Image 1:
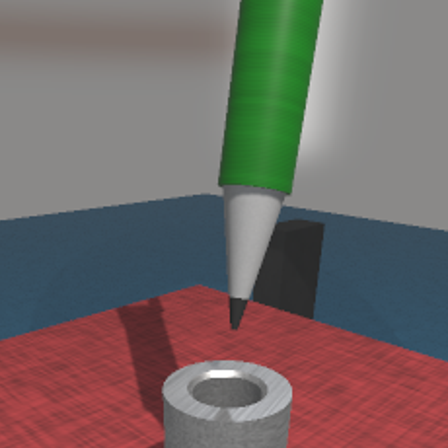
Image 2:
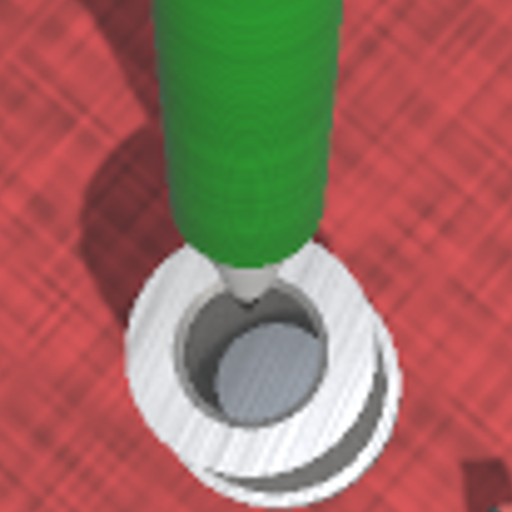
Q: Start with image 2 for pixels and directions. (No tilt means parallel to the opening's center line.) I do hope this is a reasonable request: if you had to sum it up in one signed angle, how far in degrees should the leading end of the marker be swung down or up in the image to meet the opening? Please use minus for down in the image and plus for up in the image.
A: +12°
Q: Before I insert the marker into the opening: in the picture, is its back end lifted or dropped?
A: Lifted
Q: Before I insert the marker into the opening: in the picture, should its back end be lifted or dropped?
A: Dropped
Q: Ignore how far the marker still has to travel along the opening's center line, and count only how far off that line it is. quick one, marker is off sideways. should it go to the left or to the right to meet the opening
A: to the left
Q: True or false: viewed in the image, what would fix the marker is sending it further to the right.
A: False
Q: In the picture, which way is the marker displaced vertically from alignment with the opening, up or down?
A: Up
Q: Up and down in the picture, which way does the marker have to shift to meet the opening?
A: Down
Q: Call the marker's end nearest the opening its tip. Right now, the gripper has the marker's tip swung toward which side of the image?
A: Left
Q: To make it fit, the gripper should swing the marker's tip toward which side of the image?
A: Right
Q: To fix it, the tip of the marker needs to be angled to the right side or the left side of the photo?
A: It needs to be angled to the right side.
